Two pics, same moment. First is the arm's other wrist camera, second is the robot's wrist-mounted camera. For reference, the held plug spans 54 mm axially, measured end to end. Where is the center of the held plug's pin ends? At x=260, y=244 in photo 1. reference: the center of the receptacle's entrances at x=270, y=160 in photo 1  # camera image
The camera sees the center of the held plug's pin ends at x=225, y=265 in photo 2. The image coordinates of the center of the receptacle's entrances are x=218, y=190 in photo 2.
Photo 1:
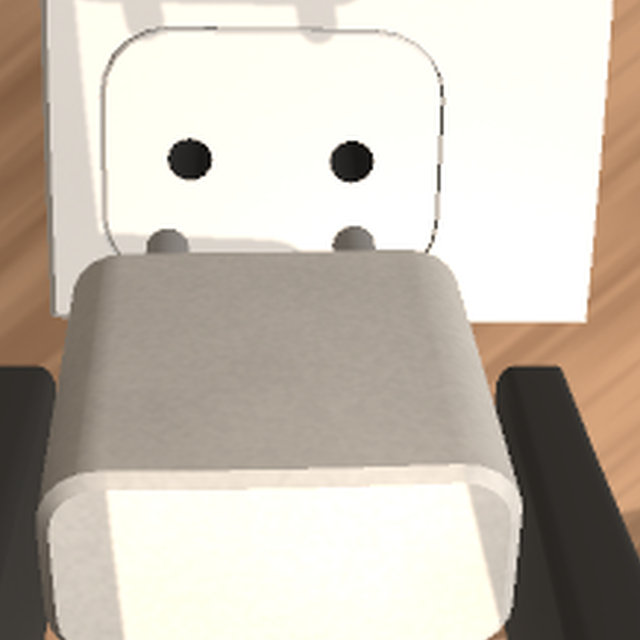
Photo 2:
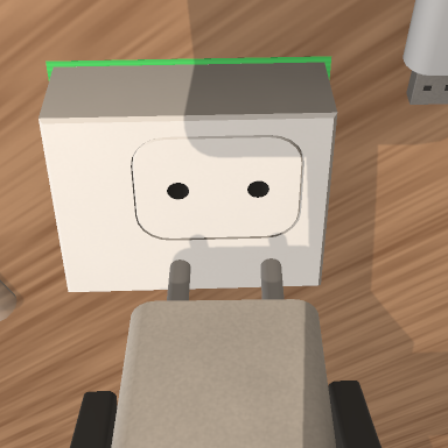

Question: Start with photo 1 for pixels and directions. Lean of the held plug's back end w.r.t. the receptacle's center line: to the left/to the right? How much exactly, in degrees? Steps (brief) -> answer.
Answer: Tip at x=260, y=244
50 mm back along its center line: x=279, y=547
If it were straight, that would be at x=256, y=506
The difference has a component of 23.5 px to the right
At about 13.58 px/mm, that's 23.5 / 13.58 = 1.7 mm
Its back end leans asin(1.7 / 50) = 2° that way, so its tip points to the left
=> right, 2 degrees
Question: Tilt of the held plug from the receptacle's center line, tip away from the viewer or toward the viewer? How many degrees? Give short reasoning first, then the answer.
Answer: Tip at x=260, y=244
50 mm back along its center line: x=279, y=547
If it were straight, that would be at x=256, y=506
The difference has a component of 42.1 px away from the viewer
At about 11.2 px/mm, that's 42.1 / 11.2 = 3.8 mm
Its back end leans asin(3.8 / 50) = 4° that way, so its tip points toward the viewer
=> toward, 4 degrees
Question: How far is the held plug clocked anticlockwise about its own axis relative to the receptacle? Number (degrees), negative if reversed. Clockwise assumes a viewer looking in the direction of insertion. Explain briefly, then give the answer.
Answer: Across its tip, its midline runs from x=147, y=245 to x=373, y=242
Matched to the receptacle, that would run from x=147, y=243 to x=373, y=243
So it's rolled about 1° anticlockwise
=> +1
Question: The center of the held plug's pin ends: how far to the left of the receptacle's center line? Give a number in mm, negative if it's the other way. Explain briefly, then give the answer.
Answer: Tip at x=260, y=244, receptacle at x=270, y=160
Gap along the axis ≈ 24.4 mm
Pushed straight in, it lands at x=262, y=163
Its miss has a component of 8.7 px to the left
Scale that way ≈ 8.53 px/mm
Offset = 8.7 / 8.53 = 1.0 mm
=> +1.0
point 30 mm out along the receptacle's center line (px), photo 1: x=270, y=262
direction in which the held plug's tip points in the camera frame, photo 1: [-0.04, -0.35, 0.94]
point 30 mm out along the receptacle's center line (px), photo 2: x=221, y=286
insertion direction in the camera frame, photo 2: [-0.04, -0.56, 0.82]
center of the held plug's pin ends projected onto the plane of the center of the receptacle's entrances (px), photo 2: x=222, y=188
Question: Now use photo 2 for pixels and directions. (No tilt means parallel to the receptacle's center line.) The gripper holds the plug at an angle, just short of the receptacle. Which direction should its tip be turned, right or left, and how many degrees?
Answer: Left, 2 degrees
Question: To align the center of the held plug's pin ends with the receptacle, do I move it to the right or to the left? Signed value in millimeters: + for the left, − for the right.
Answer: +1.0
